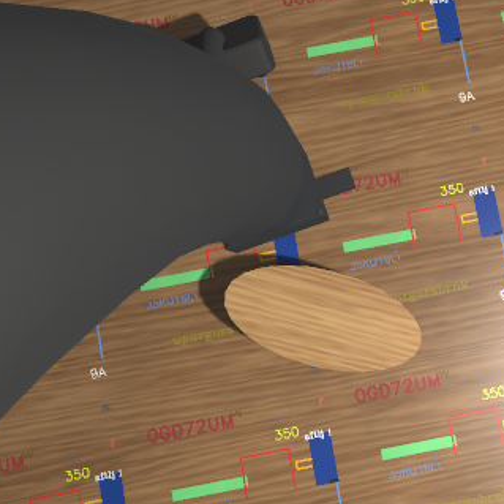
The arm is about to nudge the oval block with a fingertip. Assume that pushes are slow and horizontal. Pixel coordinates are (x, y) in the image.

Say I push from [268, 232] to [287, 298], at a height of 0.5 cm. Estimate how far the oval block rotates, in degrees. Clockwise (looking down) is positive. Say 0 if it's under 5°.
-15
